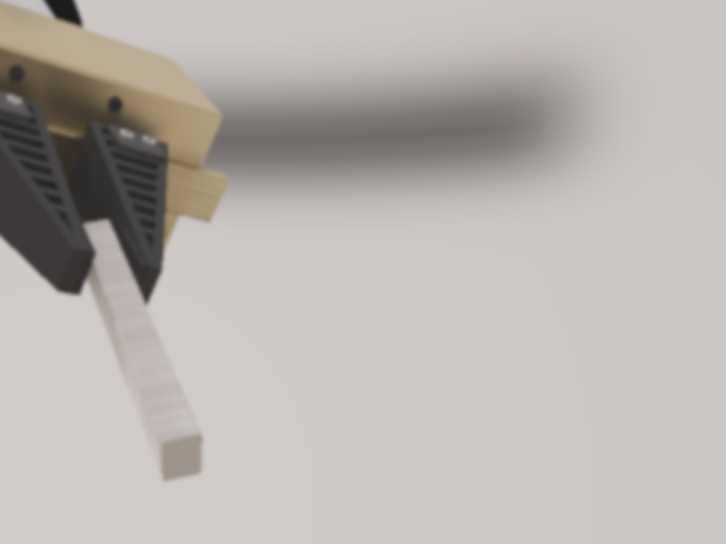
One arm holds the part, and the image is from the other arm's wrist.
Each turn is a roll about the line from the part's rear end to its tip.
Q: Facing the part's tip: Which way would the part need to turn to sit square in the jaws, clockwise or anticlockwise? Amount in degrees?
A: 26 degrees clockwise

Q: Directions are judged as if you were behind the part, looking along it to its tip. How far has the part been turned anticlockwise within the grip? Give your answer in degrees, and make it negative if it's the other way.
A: -26

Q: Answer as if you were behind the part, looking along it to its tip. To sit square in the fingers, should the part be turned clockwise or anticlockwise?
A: anticlockwise

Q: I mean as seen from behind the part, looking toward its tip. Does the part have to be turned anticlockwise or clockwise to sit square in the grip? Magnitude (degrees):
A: 26 degrees anticlockwise
